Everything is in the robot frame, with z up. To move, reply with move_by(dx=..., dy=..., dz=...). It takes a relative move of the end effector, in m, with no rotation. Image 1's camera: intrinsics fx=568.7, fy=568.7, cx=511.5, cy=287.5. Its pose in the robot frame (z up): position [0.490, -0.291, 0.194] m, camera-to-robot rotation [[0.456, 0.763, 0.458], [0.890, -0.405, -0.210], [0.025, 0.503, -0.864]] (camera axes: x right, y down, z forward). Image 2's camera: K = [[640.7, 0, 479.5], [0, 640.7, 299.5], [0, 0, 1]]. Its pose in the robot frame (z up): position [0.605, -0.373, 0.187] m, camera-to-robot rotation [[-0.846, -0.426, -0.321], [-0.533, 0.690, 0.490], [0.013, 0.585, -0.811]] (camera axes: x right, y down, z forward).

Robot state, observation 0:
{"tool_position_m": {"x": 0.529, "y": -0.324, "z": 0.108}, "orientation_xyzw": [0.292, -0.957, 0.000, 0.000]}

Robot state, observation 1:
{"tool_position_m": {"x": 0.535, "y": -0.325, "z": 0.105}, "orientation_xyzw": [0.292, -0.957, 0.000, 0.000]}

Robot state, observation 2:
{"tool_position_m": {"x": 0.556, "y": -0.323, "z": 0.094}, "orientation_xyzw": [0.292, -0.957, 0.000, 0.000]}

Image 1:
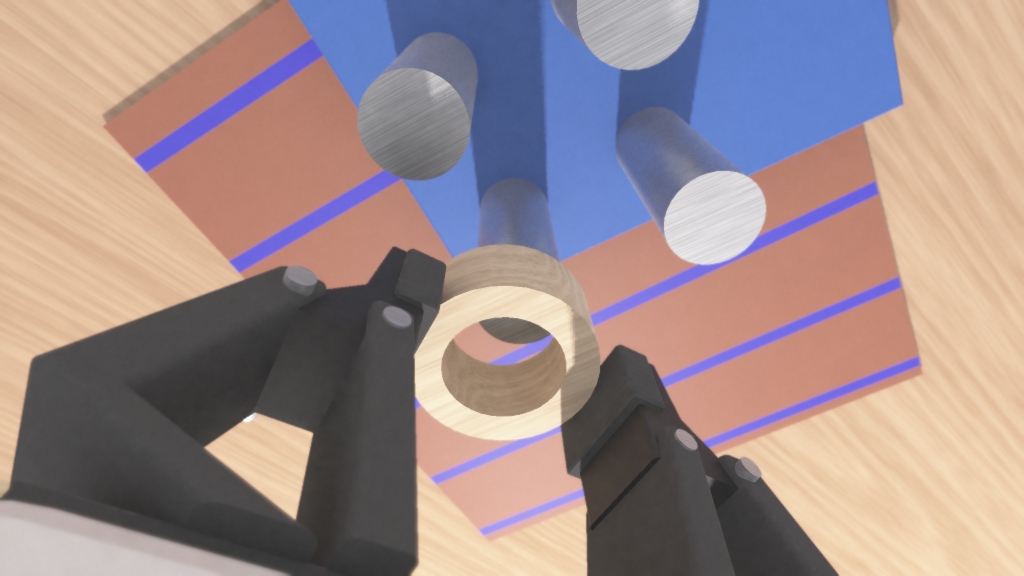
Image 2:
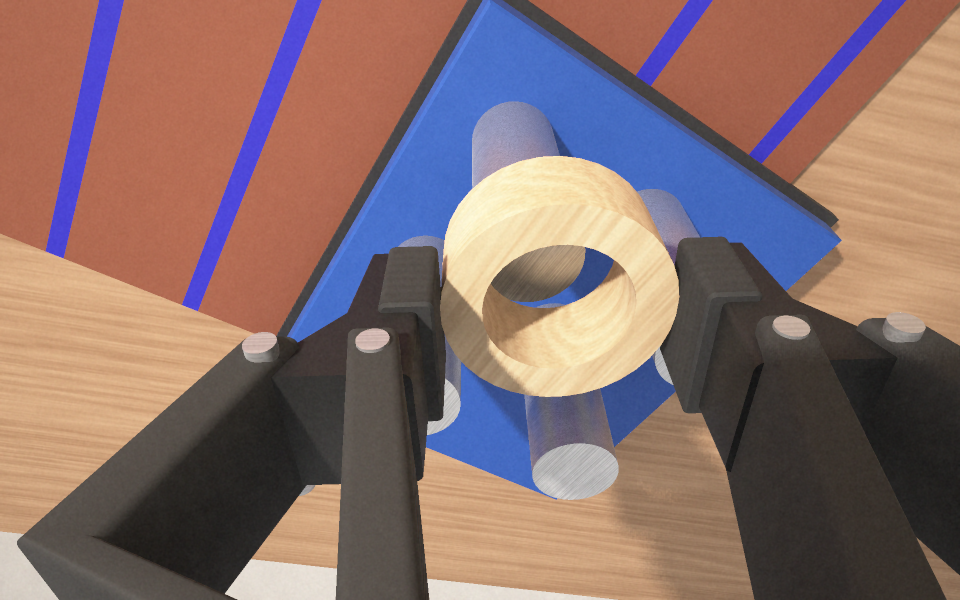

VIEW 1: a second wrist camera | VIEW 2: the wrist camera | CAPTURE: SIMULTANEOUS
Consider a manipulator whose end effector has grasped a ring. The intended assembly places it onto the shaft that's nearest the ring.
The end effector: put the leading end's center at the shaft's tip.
move_by(dx=0.001, dy=0.005, dz=-0.004)

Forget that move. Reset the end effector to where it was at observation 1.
move_by(dx=-0.021, dy=-0.002, dz=0.011)

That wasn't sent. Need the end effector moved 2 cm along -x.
move_by(dx=-0.020, dy=0.000, dz=0.000)
